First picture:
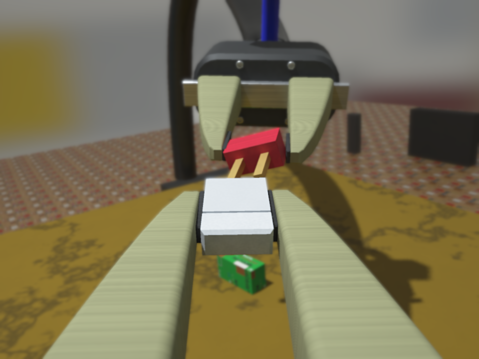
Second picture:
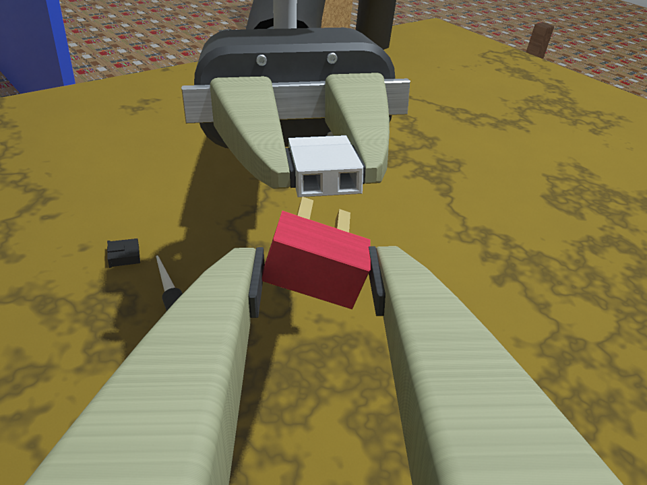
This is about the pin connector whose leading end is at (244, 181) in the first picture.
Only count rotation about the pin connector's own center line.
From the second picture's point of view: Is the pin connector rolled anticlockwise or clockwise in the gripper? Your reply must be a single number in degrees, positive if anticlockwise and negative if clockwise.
-18
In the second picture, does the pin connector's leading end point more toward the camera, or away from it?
Away
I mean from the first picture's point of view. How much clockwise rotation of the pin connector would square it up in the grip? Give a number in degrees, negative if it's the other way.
18
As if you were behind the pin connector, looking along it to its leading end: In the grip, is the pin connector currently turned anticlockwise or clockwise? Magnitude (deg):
18 degrees clockwise
